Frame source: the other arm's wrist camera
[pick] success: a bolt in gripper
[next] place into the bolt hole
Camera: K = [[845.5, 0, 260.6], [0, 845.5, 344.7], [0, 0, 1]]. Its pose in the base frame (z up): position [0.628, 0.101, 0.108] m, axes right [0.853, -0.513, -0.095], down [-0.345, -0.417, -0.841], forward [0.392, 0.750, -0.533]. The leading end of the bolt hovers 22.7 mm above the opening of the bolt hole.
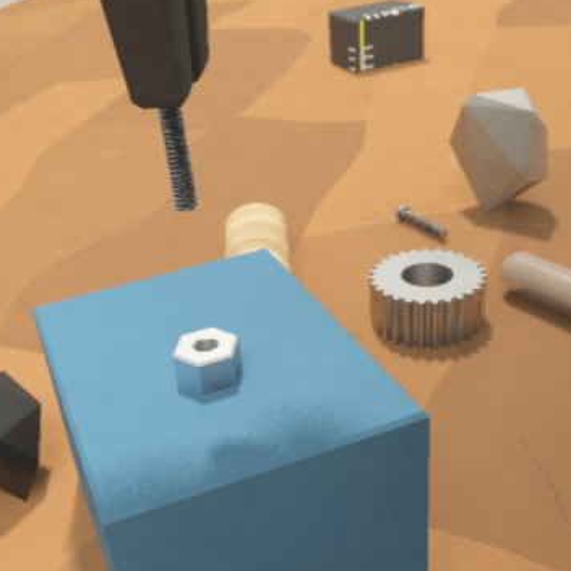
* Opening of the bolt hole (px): (205, 344)
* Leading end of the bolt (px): (186, 208)
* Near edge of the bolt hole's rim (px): (206, 351)
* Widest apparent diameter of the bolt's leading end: 24 px
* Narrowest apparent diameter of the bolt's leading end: 8 px
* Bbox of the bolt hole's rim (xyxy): [192, 337, 218, 351]
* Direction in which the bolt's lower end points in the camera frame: [0.12, 0.87, 0.48]
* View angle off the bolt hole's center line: 58°
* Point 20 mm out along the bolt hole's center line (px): (185, 214)
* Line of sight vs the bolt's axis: 71°
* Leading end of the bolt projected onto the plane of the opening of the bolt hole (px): (210, 360)
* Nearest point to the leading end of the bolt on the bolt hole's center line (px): (182, 195)

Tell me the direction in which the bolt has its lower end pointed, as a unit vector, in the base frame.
[-0.01, -0.07, -1.00]

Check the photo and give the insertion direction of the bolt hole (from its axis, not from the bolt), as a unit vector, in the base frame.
[0.00, 0.00, -1.00]

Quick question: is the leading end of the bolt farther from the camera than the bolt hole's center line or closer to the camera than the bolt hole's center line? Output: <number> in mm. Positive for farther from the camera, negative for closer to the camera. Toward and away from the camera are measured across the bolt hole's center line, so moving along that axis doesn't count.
-4

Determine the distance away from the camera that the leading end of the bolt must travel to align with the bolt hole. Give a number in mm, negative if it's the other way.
4

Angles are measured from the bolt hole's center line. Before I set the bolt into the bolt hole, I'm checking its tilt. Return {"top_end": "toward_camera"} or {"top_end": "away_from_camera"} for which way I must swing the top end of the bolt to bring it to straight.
{"top_end": "toward_camera"}

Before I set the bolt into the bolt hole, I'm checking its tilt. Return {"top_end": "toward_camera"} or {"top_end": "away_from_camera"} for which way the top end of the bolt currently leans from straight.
{"top_end": "away_from_camera"}

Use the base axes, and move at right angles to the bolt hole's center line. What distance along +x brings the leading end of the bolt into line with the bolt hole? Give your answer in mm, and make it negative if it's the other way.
1

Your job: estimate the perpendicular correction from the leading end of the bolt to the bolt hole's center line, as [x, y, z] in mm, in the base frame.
[1.5, 4.1, 0.0]
